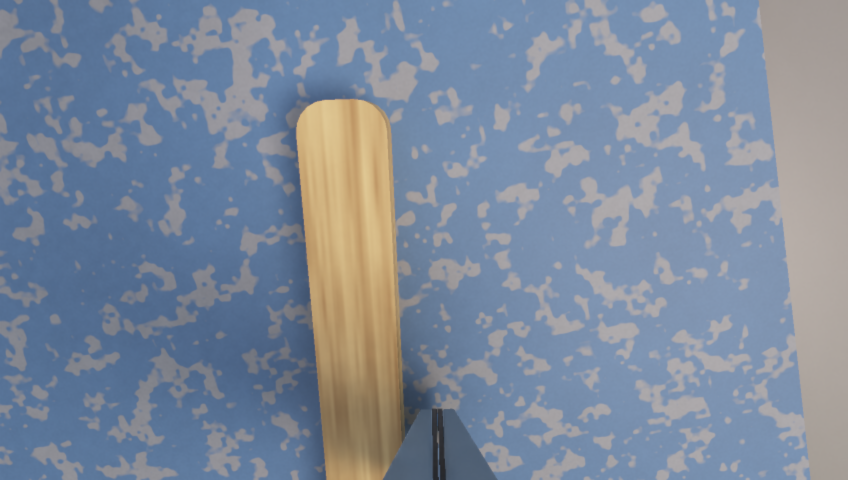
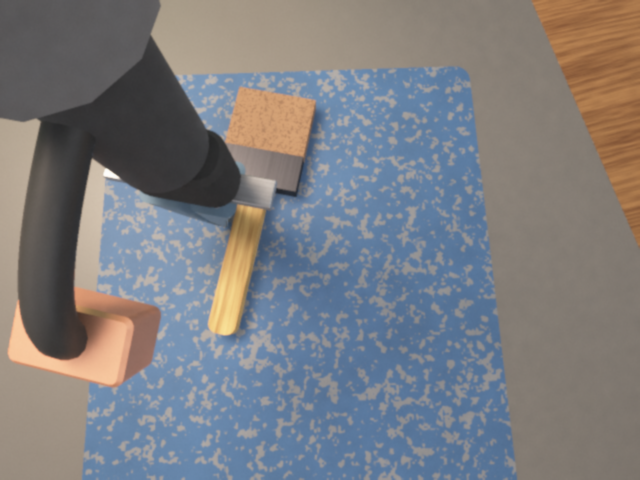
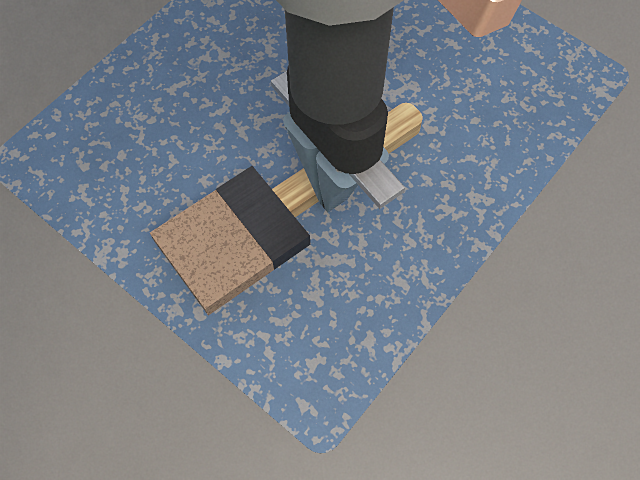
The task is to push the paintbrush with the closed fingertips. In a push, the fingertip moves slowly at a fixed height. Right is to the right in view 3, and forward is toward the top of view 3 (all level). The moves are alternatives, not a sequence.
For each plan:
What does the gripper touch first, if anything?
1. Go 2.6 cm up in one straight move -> Nothing
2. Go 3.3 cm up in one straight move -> Nothing
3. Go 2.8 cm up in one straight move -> Nothing
